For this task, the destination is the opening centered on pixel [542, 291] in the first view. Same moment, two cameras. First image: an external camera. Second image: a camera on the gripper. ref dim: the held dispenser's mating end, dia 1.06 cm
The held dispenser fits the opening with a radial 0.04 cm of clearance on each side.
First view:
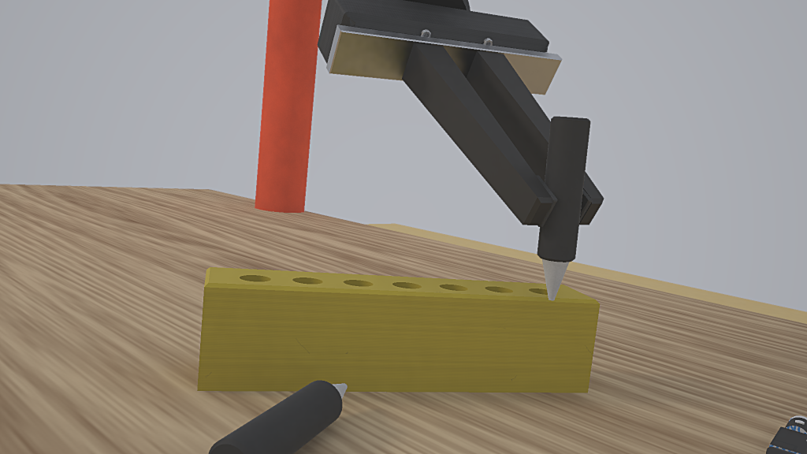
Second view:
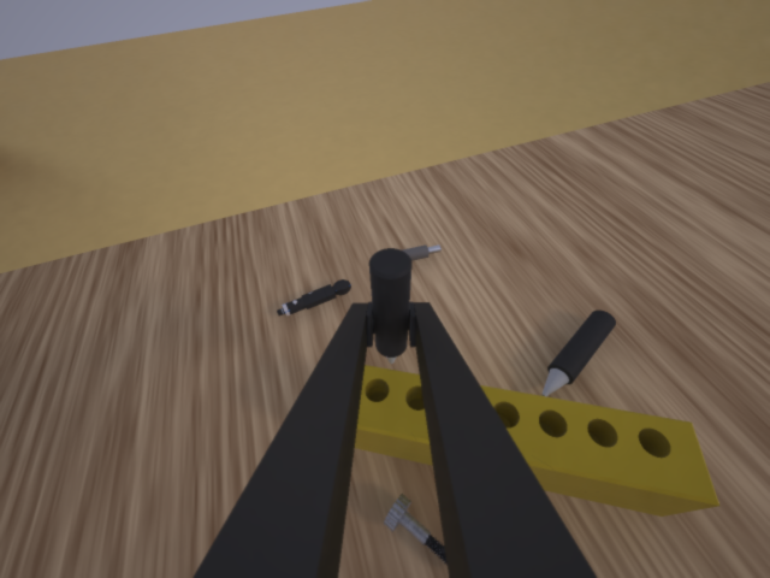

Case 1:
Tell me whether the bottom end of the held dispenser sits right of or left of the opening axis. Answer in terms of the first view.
Right
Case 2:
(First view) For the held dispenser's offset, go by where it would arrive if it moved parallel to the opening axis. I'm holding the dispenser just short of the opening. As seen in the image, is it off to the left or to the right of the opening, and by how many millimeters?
To the right, 3.7 mm
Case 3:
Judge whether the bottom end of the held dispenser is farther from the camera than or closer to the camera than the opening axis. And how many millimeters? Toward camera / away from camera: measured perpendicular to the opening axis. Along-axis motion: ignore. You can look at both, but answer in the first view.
Closer, 15.1 mm
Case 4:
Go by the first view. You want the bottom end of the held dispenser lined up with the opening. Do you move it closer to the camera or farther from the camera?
Farther
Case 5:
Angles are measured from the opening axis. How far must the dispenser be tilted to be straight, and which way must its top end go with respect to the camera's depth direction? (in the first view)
2 degrees, top end away from the camera
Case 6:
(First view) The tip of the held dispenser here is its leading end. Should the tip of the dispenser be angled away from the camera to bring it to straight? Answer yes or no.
no
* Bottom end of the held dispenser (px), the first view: (551, 299)
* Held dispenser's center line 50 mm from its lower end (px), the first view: (565, 169)
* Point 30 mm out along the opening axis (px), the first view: (551, 218)
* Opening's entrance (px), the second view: (377, 390)
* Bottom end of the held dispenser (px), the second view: (391, 361)
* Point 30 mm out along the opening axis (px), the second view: (370, 359)
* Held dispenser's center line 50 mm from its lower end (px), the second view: (390, 297)
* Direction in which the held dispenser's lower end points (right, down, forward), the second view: [0.02, 0.64, 0.76]
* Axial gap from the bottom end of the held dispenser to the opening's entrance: 0.2 mm
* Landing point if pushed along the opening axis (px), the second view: (391, 361)
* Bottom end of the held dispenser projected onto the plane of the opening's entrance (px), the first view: (551, 300)
